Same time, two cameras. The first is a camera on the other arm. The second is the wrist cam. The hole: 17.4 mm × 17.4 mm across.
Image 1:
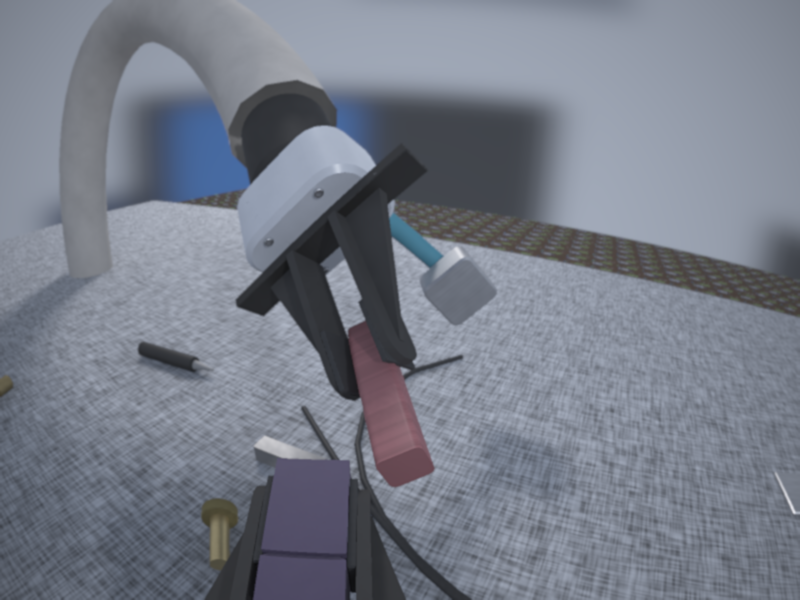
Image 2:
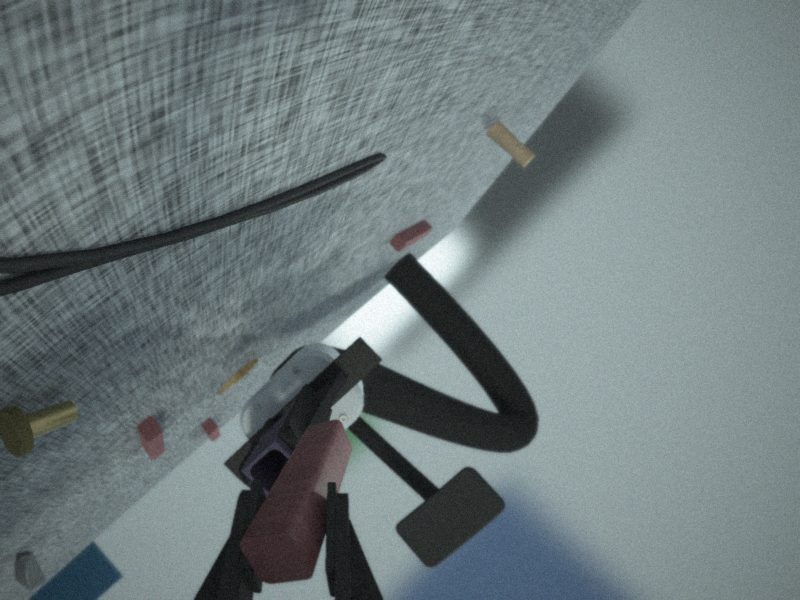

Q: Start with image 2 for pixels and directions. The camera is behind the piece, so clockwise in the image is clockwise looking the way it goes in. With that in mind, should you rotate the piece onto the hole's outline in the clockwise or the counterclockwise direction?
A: Rotate it in the counterclockwise direction.
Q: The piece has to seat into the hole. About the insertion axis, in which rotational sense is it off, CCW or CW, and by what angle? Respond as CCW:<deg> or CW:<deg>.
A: CW:24
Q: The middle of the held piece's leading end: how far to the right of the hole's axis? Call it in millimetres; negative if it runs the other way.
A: 16
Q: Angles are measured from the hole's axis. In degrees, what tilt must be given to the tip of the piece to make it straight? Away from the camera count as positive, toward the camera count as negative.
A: +8°
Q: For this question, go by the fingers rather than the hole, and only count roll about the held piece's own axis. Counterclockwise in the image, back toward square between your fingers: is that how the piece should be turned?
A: No
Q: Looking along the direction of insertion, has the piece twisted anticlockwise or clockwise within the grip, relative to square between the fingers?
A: anticlockwise
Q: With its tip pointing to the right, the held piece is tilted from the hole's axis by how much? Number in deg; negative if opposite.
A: 5
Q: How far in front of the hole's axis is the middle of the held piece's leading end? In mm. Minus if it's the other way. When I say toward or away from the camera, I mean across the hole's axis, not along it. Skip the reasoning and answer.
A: 22
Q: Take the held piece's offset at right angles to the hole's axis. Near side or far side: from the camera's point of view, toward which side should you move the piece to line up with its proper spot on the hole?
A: Far side
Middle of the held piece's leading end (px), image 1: (406, 468)
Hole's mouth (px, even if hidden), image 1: (316, 479)
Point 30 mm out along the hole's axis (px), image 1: (324, 410)
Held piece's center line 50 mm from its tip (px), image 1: (377, 367)
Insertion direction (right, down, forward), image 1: [0.04, 0.52, -0.86]
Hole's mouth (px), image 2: (275, 473)
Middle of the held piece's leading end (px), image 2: (328, 440)
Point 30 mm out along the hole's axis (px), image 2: (261, 508)
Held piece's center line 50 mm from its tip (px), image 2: (297, 511)
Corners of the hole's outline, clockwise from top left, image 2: (246, 471), (274, 445), (306, 475), (277, 500)
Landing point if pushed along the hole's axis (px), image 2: (329, 438)
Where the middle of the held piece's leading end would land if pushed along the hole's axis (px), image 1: (406, 473)
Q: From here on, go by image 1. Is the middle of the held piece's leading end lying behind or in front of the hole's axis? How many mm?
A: In front, 5 mm
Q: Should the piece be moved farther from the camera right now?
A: Yes
